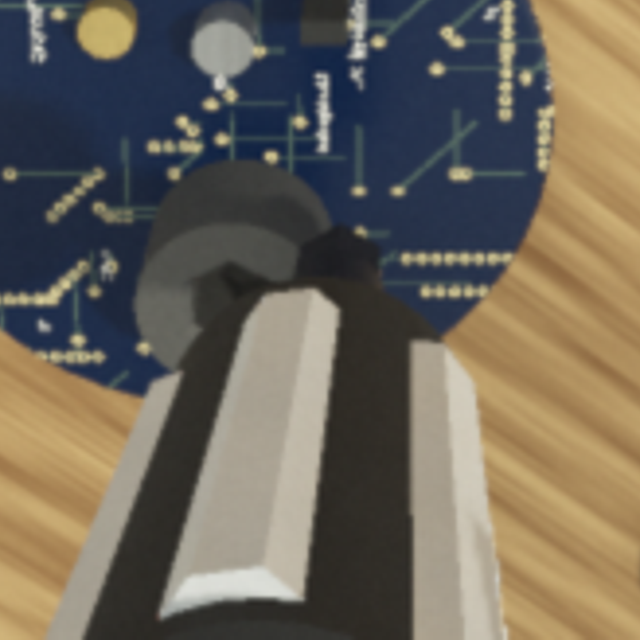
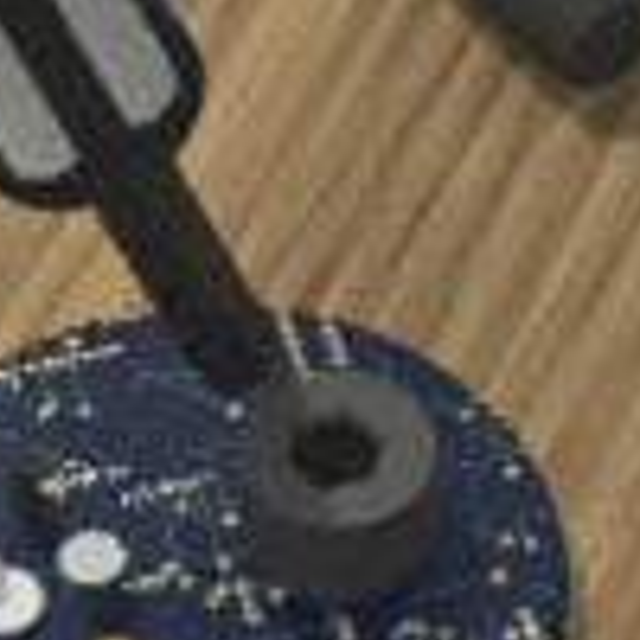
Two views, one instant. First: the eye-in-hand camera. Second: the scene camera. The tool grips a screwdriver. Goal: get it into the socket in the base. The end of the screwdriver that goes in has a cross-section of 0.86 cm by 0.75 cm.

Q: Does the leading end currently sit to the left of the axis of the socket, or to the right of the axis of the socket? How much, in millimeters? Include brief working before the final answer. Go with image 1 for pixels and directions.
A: Leading end at [340, 268], socket at [232, 308]
Gap along the axis ≈ 2.6 mm
Pushed straight in, it lands at [341, 251]
Its miss has a component of 102.9 px to the right
Scale that way ≈ 10.55 px/mm
Offset = 102.9 / 10.55 = 9.8 mm
Answer: 9.8 mm right
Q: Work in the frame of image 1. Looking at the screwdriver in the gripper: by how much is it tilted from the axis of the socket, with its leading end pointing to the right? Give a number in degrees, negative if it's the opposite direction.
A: 2
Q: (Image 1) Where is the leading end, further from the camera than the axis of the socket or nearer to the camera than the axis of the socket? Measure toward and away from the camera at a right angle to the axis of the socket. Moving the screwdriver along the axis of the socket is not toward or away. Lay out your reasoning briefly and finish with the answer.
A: Image 1: leading end at [340, 268], socket at [232, 308]
Image 2: leading end at [240, 360], socket at [335, 447]
Let g be the gap along the axis, d the offset away from image 1's camera, and s the offset to the right in image 1
s ≈ 9.8 mm
In image 1 it looks -4.8 mm out along the axis: 0.58 g + 0.81 d - 0.04 s = -4.8
In image 2 it looks -8.9 mm across the axis (right is positive): 0.99 d - 0.17 s = -8.9
Solving: g = 2.6 mm, d = -7.3 mm
Answer: nearer
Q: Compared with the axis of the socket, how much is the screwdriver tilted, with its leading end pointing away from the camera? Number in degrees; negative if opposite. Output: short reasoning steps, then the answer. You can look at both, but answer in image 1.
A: If it were straight, the screwdriver would be seen about 34° from end-on
It's seen about 16° from end-on
Its tail end leans 34 - 16 = 18° nearer to the camera, so its leading end points further from the camera
Answer: 18
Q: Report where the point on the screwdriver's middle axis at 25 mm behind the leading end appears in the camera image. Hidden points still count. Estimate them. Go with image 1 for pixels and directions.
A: [328, 358]
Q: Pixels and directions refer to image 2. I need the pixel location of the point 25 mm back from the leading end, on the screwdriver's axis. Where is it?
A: [149, 210]
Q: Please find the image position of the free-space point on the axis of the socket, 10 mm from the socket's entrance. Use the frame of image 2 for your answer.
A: [335, 379]
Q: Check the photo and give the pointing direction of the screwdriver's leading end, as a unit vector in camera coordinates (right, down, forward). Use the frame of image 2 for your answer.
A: [0.27, 0.53, 0.80]
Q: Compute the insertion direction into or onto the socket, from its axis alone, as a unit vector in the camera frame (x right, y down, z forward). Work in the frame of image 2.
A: [-0.03, 0.63, 0.77]
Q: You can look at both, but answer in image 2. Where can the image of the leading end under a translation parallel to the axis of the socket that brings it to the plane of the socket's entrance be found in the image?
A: [240, 378]
